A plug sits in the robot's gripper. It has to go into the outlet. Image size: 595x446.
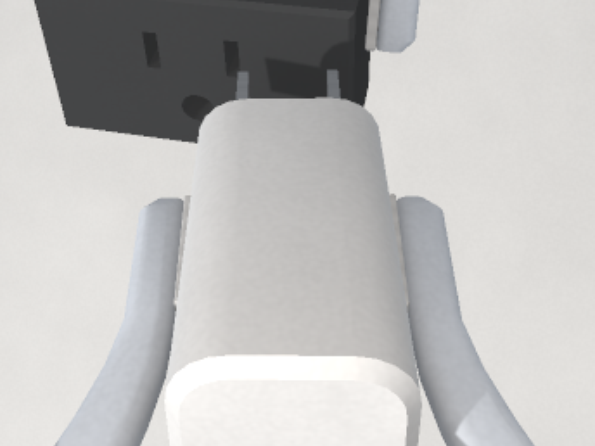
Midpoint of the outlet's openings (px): (194, 80)
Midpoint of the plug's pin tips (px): (288, 117)
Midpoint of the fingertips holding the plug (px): (289, 206)
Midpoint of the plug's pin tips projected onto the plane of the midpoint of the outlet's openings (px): (294, 97)
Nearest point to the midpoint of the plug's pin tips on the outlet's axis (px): (186, 99)
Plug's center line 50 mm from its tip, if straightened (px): (195, 425)
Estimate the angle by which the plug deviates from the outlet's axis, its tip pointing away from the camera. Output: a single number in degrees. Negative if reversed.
13
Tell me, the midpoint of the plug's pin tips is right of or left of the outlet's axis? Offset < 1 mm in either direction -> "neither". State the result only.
Right
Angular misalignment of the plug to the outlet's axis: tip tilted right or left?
Left
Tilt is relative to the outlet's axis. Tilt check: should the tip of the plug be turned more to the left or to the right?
right
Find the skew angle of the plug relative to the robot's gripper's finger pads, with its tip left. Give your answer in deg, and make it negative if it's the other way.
0
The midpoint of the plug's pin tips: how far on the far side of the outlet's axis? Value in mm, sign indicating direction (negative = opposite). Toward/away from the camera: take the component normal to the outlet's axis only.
-3.9
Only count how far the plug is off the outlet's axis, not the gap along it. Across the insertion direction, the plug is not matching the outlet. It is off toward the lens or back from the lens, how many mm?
Toward the lens, 3.9 mm.
